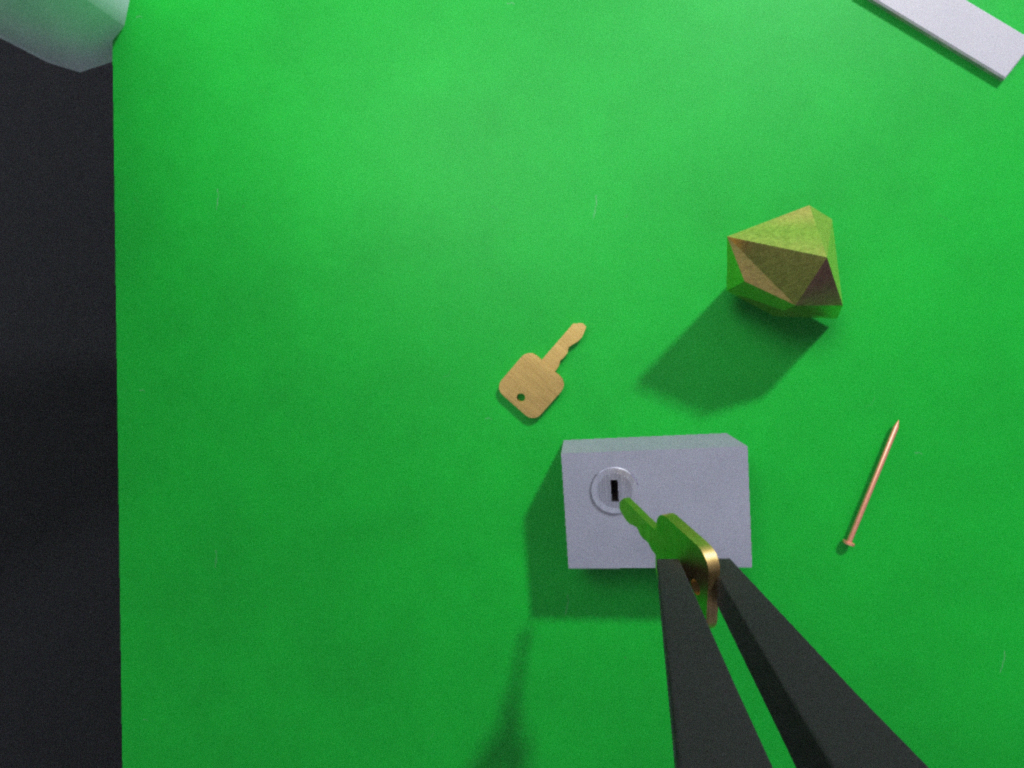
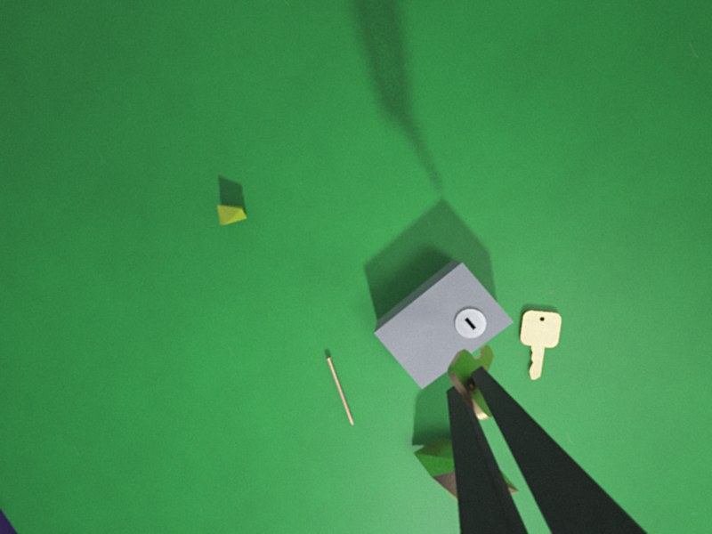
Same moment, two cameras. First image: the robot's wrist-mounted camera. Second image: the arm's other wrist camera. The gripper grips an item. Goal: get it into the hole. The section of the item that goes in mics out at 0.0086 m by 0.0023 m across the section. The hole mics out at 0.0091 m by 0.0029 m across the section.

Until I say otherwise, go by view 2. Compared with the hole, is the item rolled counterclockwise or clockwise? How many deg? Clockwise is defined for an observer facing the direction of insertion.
0 degrees
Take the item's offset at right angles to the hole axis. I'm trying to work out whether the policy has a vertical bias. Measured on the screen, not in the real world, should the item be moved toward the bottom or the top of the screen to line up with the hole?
Top
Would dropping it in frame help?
No
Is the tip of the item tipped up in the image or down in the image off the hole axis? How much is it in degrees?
6 degrees up
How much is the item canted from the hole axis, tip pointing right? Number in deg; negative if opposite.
24
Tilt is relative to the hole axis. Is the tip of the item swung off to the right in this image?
Yes.
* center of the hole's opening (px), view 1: (614, 490)
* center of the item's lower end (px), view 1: (622, 504)
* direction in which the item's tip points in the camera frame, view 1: [-0.25, -0.24, 0.94]
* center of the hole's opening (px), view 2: (470, 323)
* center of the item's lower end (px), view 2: (487, 347)
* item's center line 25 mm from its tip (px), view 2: (479, 368)
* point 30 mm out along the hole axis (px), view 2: (483, 339)
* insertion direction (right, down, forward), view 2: [0.13, -0.11, 0.99]
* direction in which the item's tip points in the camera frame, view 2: [0.52, -0.19, 0.83]
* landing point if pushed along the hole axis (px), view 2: (473, 329)
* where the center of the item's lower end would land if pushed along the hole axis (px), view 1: (616, 480)
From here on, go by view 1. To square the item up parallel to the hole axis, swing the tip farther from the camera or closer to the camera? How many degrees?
16 degrees farther
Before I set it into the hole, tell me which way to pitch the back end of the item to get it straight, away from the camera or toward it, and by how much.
Toward the camera by 16°
